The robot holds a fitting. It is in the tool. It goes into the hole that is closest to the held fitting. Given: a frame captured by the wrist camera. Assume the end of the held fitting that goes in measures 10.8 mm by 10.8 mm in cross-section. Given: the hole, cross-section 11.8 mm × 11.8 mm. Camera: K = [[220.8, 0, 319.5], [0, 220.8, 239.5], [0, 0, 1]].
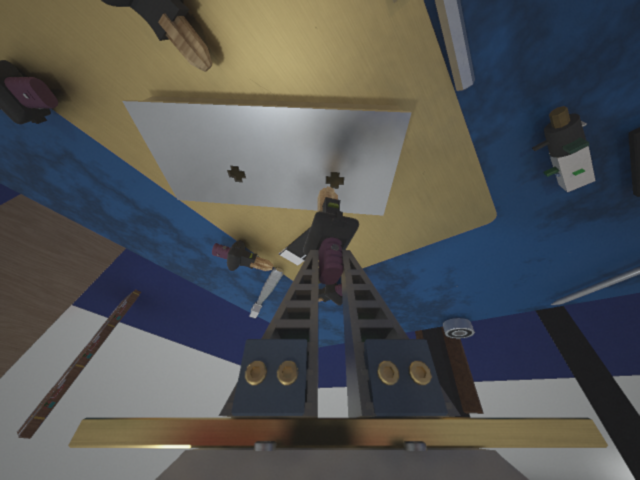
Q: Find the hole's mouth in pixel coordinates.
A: x=334, y=180

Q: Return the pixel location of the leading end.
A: x=327, y=189

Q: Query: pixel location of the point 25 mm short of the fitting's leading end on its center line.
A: x=328, y=219

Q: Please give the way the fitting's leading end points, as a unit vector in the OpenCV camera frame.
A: [0.00, -0.76, 0.65]

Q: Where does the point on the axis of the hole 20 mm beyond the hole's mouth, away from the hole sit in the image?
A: x=332, y=199

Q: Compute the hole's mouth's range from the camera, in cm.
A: 14.4 cm

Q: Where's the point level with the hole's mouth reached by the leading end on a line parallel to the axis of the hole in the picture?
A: x=328, y=181

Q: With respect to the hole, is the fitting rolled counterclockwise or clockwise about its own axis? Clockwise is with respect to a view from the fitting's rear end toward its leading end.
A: clockwise

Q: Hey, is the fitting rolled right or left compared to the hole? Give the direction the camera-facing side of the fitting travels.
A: right

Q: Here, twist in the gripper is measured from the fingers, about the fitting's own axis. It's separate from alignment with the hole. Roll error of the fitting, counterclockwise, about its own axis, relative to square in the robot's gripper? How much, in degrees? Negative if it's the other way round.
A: -15

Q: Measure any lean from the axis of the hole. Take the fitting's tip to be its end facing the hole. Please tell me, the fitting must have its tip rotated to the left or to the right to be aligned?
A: To the right.

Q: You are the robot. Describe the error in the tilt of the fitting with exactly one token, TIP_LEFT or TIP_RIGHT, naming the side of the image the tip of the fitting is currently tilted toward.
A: TIP_LEFT

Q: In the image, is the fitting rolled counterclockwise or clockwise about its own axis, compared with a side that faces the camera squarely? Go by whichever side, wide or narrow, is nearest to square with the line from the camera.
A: clockwise

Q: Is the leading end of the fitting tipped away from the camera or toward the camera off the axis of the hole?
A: toward

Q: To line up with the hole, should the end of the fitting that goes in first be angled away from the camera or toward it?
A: away

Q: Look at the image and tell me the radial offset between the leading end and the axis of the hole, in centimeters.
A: 0.37
